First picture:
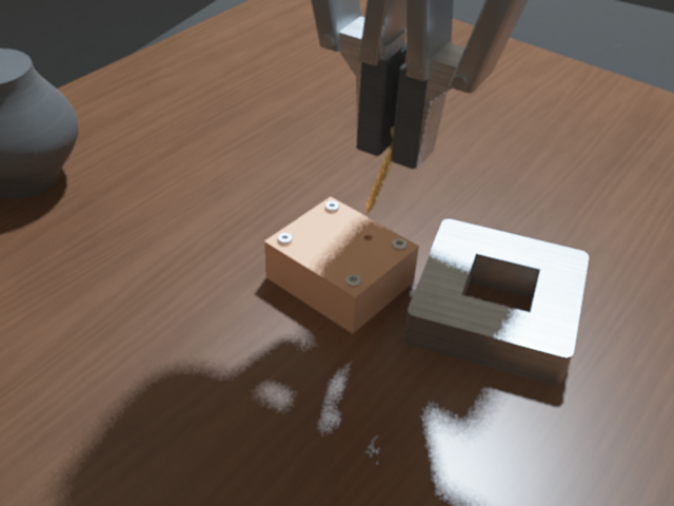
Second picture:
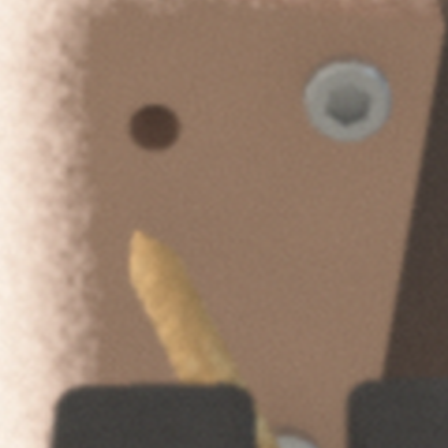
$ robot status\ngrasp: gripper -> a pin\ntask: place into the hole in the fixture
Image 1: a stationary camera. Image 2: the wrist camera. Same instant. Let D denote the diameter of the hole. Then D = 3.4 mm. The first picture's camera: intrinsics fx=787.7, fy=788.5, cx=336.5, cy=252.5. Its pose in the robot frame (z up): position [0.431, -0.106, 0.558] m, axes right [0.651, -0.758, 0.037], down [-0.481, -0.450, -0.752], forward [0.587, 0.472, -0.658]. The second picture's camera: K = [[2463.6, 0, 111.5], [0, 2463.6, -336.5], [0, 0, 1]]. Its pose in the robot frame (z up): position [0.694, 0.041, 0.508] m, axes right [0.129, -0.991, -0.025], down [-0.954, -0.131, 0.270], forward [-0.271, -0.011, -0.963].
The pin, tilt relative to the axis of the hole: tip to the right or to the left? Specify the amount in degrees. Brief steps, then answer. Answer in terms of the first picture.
Tip at (366, 213)
20 mm back along its center line: (382, 175)
If it were straight, that would be at (370, 170)
The difference has a component of 12.7 px to the right
At about 2.77 px/mm, that's 12.7 / 2.77 = 4.6 mm
Its rear end leans asin(4.6 / 20) = 13° that way, so its tip points to the left
Final answer: left, 13°
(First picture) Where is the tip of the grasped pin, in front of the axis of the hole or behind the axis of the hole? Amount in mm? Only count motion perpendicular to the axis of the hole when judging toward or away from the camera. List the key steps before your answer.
The first picture: tip at (366, 213), hole at (368, 237)
The second picture: tip at (137, 233), hole at (154, 127)
Let g be the gap along the axis, d the offset away from the first picture's camera, and s the offset to the right in the first picture
s ≈ -1.3 mm
In the first picture it looks 8.9 mm out along the axis: 0.77 g + 0.64 d = 8.9
In the second picture it looks 6.4 mm out along the axis: 0.44 g - 0.78 d - 0.44 s = 6.4
Solving: g = 12.1 mm, d = -0.6 mm
Final answer: in front, 0.6 mm
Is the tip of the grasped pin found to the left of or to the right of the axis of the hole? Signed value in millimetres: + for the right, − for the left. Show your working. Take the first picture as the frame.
Tip at (366, 213), hole at (368, 237)
Gap along the axis ≈ 12.0 mm
Pushed straight in, it lands at (364, 238)
Its miss has a component of 3.5 px to the left
Scale that way ≈ 2.57 px/mm
Offset = 3.5 / 2.57 = 1.4 mm
Final answer: -1.4
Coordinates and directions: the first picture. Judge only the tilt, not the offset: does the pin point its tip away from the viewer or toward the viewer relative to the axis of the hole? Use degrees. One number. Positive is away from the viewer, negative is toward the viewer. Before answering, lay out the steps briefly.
Tip at (366, 213)
20 mm back along its center line: (382, 175)
If it were straight, that would be at (370, 170)
The difference has a component of 2.6 px toward the viewer
At about 1.6 px/mm, that's 2.6 / 1.6 = 1.6 mm
Its rear end leans asin(1.6 / 20) = 5° that way, so its tip points away from the viewer
Final answer: 5
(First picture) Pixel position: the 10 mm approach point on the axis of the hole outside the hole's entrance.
(369, 217)
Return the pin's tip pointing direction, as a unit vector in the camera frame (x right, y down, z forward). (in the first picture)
[-0.26, 0.66, 0.71]
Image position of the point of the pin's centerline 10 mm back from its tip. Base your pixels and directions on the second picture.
(177, 312)
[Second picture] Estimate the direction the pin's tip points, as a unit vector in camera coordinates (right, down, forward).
[-0.22, -0.23, 0.95]
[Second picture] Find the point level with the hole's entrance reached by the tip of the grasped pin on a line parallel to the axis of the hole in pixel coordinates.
(140, 143)
